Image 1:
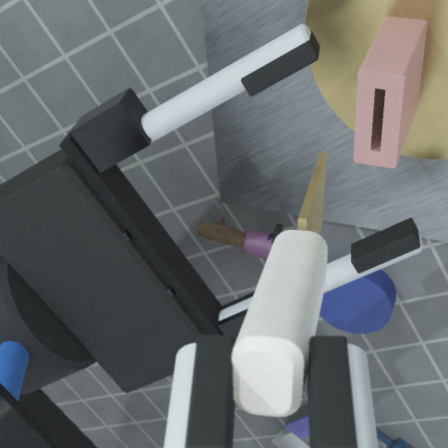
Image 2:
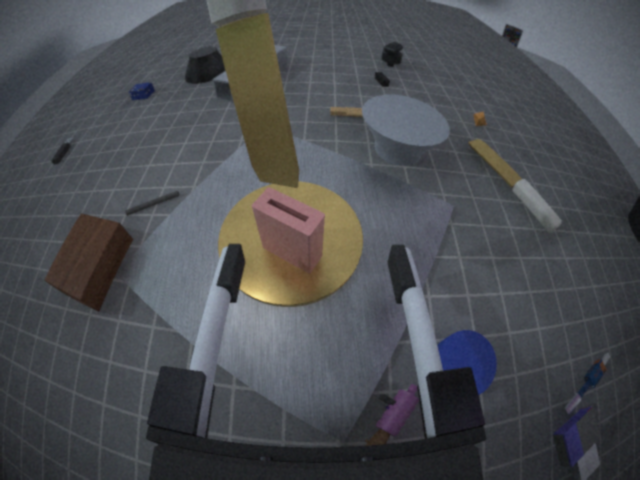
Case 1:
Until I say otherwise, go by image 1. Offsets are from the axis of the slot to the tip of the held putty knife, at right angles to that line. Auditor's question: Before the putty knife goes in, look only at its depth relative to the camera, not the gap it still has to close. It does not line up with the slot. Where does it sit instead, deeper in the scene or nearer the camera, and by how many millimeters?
Deeper in the scene, 9 mm

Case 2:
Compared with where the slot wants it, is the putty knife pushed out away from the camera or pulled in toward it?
Pushed out

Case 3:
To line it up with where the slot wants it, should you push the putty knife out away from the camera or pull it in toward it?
Pull in

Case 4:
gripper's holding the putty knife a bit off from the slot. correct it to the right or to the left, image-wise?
to the right

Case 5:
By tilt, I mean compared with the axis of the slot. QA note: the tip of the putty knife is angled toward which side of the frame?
Left

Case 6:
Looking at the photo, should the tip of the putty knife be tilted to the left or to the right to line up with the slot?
To the right.

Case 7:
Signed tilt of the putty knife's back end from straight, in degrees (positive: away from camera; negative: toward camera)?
-18.9°
